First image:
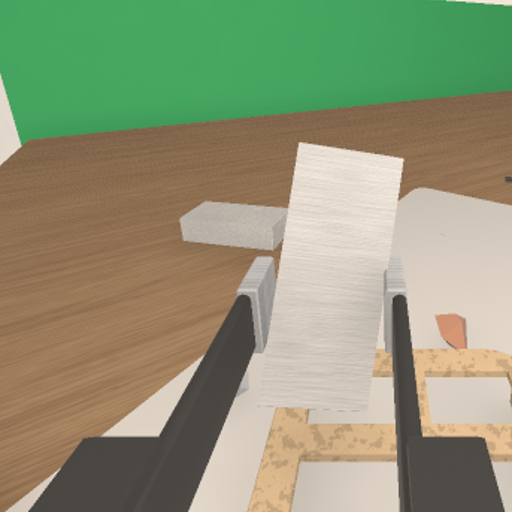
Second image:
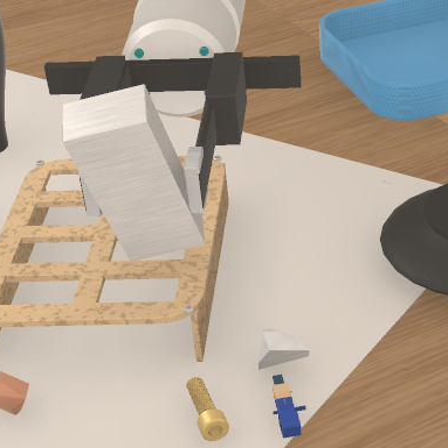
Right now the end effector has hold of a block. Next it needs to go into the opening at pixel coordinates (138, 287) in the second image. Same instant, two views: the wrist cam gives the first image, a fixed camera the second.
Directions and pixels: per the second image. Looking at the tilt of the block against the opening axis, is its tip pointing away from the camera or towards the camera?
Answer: away

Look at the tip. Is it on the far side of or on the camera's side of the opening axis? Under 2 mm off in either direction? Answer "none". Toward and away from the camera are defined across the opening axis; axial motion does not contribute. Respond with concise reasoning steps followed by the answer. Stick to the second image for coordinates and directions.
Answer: The second image: tip at (166, 235), opening at (138, 287)
The first image: tip at (313, 389), opening at (355, 395)
Let g be the gap along the axis, d the offset away from the second image's camera, and s the offset to the right in the second image
s ≈ 16.6 mm
In the second image it looks 22.2 mm out along the axis: 0.82 g + 0.57 d - 0.01 s = 22.2
In the first image it looks 2.7 mm out along the axis: 0.64 g - 0.76 d - 0.11 s = 2.7
Solving: g = 19.8 mm, d = 10.7 mm
=> far side

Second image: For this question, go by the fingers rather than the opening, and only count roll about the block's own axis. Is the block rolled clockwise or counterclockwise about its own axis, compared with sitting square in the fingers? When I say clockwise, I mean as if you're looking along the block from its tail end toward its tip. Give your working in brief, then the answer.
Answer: Across its tip, its midline runs from (130, 244) to (203, 226)
Square in the fingers, that would run from (130, 239) to (203, 231)
So it's rolled about 9° counterclockwise
=> counterclockwise

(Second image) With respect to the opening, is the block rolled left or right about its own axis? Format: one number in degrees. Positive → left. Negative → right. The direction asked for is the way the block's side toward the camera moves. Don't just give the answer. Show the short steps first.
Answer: Across its tip, its midline runs from (130, 244) to (203, 226)
Matched to the opening, that would run from (130, 240) to (203, 230)
So it's rolled about 7° right
=> -7

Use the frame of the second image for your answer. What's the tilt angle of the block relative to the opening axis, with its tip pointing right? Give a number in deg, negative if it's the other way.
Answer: +13

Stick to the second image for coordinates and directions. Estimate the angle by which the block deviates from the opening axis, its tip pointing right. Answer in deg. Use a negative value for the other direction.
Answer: +13

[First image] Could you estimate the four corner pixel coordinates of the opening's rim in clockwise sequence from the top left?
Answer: (315, 370), (399, 370), (402, 423), (305, 423)

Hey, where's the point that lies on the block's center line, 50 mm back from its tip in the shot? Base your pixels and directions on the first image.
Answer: (335, 249)

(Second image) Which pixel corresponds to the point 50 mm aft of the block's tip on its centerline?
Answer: (132, 168)

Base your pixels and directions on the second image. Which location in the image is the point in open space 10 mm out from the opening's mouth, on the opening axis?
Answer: (135, 270)

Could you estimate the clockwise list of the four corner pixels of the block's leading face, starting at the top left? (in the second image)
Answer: (129, 226), (201, 208), (205, 244), (131, 262)

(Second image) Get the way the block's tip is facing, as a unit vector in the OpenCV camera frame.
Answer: [0.18, 0.56, 0.81]

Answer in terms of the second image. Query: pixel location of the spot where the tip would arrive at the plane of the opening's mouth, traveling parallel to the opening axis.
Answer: (171, 269)

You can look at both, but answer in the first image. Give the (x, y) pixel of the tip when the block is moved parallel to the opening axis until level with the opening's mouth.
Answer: (316, 430)
